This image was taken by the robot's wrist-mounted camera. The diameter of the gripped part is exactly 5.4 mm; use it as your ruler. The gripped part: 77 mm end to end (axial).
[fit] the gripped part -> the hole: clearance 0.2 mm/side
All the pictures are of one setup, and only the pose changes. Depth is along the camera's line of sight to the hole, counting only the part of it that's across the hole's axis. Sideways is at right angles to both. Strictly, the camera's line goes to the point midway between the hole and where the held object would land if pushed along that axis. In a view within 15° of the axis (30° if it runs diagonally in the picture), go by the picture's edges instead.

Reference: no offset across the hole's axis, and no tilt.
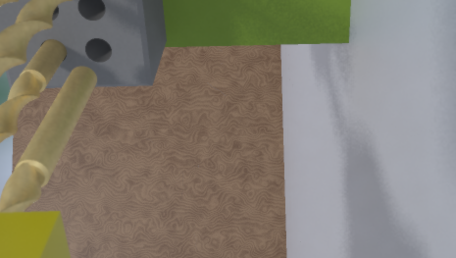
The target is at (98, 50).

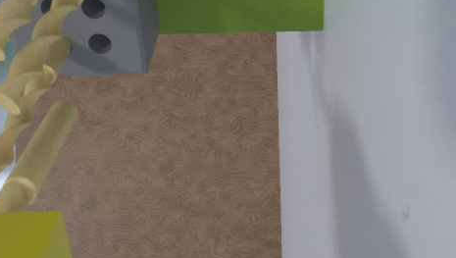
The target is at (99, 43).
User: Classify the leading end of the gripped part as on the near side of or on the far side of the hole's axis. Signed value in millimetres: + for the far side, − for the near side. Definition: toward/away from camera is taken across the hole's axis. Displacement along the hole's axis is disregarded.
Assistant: -2
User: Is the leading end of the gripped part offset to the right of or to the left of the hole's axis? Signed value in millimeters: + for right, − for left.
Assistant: -1
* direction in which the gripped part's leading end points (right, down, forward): [-0.10, -0.36, 0.93]

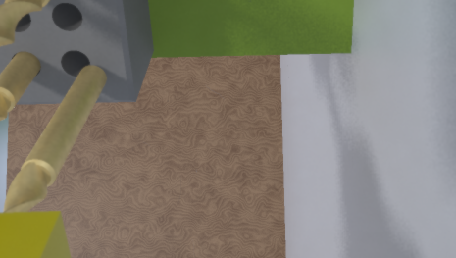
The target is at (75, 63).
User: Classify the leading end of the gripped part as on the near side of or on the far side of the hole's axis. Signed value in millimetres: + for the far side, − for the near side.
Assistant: 0
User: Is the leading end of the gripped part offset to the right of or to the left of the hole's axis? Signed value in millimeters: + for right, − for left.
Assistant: 4
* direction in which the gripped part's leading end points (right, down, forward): [0.00, -0.48, 0.87]

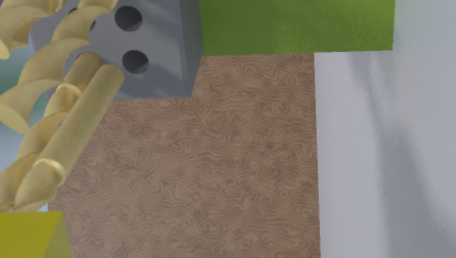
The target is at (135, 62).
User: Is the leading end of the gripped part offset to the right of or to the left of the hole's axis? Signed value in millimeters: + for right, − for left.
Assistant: -3
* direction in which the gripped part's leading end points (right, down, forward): [0.05, -0.49, 0.87]

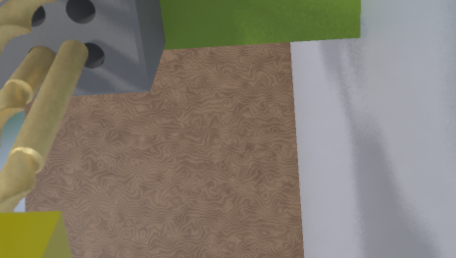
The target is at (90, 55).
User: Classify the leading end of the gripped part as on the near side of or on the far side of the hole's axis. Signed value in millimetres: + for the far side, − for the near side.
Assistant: -1
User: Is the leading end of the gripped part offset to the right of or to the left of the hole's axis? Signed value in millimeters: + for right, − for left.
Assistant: -3
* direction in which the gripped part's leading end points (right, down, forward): [-0.05, -0.57, 0.82]

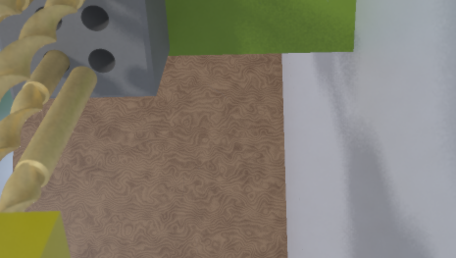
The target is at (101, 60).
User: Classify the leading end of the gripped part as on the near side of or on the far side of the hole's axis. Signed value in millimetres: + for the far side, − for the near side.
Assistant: -1
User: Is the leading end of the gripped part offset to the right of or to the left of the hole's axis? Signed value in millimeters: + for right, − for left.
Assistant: -2
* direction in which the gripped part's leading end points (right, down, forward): [-0.03, -0.48, 0.88]

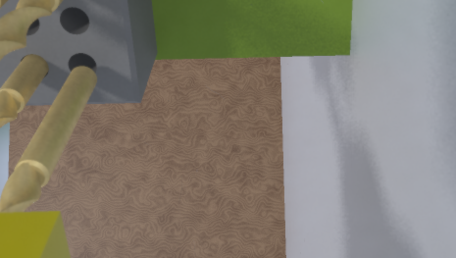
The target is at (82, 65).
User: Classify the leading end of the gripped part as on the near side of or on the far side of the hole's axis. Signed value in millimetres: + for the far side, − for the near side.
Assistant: 0
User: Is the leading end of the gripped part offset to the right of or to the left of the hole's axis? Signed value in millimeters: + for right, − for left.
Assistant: 1
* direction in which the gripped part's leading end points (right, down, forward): [-0.03, -0.48, 0.88]

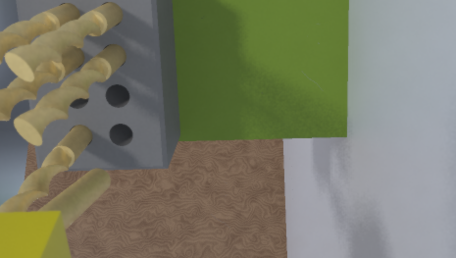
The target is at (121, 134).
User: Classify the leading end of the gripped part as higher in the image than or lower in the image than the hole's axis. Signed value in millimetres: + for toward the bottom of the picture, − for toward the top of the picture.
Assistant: 2
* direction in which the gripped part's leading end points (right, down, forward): [-0.02, -0.11, 0.99]
